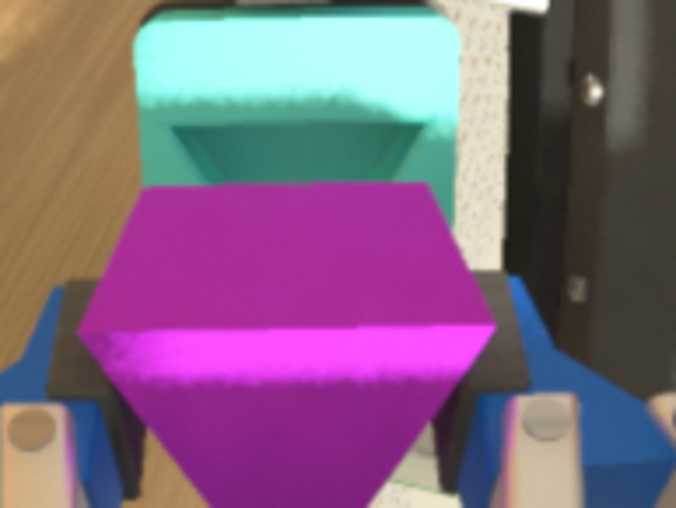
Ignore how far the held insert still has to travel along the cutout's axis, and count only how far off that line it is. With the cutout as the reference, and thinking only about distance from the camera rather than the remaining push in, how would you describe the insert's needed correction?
Closer to the camera
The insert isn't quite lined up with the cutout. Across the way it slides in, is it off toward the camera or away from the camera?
away
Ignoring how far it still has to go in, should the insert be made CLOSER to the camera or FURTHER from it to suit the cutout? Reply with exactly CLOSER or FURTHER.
CLOSER
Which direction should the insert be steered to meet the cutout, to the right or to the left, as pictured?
It should be steered to the right.
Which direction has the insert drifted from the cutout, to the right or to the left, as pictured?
It has drifted to the left.
